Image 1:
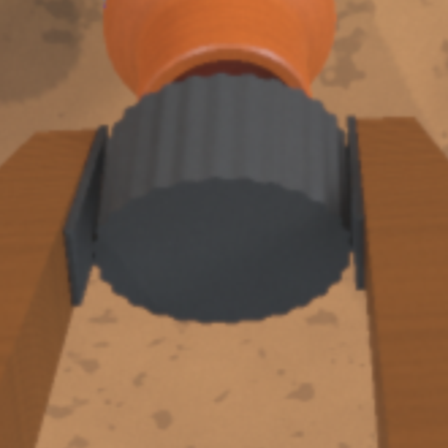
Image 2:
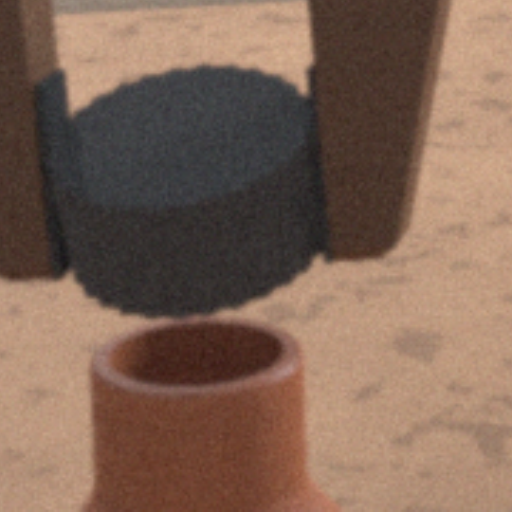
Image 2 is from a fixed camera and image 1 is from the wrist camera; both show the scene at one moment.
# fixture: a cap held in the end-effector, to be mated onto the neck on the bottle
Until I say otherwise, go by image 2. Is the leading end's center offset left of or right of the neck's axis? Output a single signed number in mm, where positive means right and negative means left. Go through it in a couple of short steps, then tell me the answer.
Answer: Leading end at (202, 242), neck at (197, 353)
Gap along the axis ≈ 12.3 mm
Pushed straight on, it lands at (205, 341)
Its miss has a component of 9.2 px right
Scale that way ≈ 8.8 px/mm
Offset = 9.2 / 8.8 = 1.0 mm
Answer: 1.0

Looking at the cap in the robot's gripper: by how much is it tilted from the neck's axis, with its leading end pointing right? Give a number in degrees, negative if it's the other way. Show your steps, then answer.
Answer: Leading end at (202, 242)
10 mm back along its center line: (188, 170)
If it were straight, that would be at (200, 160)
The difference has a component of 12.2 px left
At about 8.9 px/mm, that's 12.2 / 8.9 = 1.4 mm
Its back end leans asin(1.4 / 10) = 8° that way, so its leading end points right
Answer: 8

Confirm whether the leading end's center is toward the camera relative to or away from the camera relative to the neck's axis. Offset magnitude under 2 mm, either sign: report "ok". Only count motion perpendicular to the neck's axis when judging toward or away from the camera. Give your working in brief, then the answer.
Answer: Image 2: leading end at (202, 242), neck at (197, 353)
Image 1: leading end at (229, 153), neck at (226, 121)
Let g be the gap along the axis, d the offset away from image 2's camera, and s the offset to the right in image 2
s ≈ 1.0 mm
In image 2 it looks 12.7 mm out along the axis: 0.93 g + 0.37 d = 12.7
In image 1 it looks 4.0 mm out along the axis: 0.57 g - 0.8 d - 0.19 s = 4.0
Solving: g = 12.3 mm, d = 3.5 mm
Answer: away

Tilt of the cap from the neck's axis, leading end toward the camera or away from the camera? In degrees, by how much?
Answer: 14° away
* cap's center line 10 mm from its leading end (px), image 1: (225, 220)
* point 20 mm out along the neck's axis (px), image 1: (230, 216)
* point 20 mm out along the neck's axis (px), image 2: (191, 189)
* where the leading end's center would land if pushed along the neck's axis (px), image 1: (226, 99)

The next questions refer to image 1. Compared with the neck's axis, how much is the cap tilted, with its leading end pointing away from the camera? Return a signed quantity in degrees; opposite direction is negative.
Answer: -15

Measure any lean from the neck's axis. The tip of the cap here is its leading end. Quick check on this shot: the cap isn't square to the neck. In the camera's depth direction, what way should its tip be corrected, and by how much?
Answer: Away from the camera, 15°
